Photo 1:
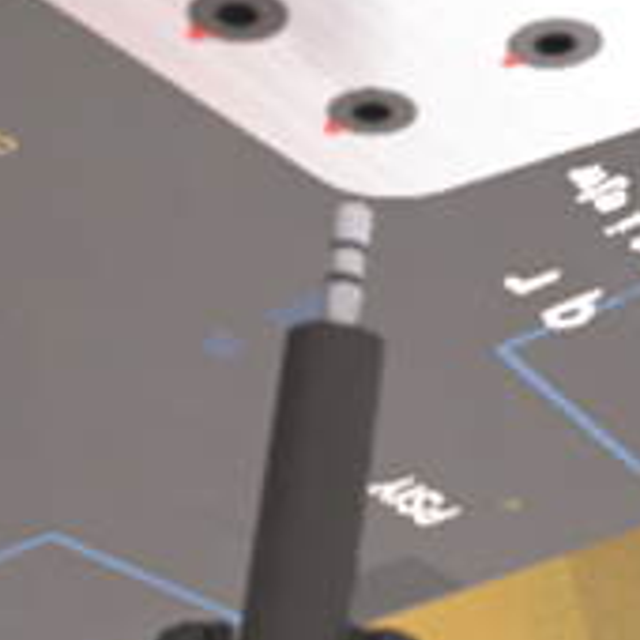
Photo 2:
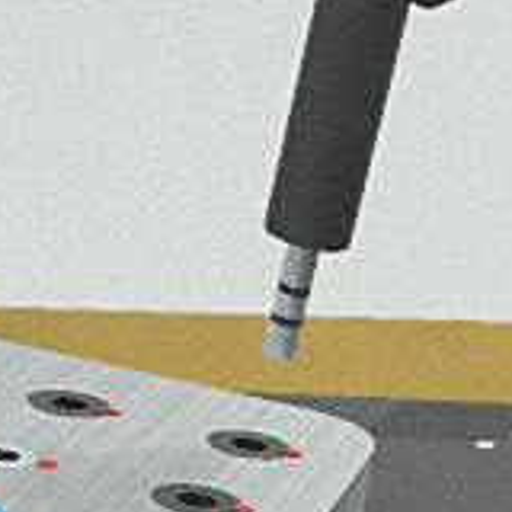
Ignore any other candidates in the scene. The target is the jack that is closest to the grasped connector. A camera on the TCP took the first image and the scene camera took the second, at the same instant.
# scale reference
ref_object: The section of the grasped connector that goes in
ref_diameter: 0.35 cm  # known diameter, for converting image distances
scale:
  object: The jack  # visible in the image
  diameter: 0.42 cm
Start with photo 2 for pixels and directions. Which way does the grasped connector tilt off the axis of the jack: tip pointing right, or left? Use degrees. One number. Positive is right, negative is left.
-4
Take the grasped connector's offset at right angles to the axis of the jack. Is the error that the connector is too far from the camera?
No
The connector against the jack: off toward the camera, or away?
toward the camera
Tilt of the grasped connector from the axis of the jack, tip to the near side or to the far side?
Far side
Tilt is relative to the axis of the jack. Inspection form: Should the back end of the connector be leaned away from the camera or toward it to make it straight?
The back end should be leaned 5° away from the camera.
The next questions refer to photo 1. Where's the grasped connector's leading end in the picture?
x=354, y=208
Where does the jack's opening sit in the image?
x=372, y=112
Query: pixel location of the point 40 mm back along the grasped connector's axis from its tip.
x=295, y=623
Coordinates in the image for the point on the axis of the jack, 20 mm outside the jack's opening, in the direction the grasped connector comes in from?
x=370, y=294
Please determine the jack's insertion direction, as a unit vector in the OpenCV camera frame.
[0.03, -0.87, 0.49]
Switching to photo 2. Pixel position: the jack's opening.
x=249, y=445
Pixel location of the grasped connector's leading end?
x=277, y=357
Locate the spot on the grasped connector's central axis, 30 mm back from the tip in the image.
x=342, y=87
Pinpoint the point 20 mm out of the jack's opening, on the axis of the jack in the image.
x=276, y=268
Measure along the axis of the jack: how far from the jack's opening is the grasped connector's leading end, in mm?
10.5 mm
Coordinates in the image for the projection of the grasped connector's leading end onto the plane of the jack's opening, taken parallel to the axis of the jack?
x=263, y=449
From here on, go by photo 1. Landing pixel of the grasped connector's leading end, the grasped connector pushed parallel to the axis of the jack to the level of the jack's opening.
x=356, y=115
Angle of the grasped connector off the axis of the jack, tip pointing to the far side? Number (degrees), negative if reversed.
0
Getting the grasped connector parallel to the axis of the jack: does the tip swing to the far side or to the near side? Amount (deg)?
0°
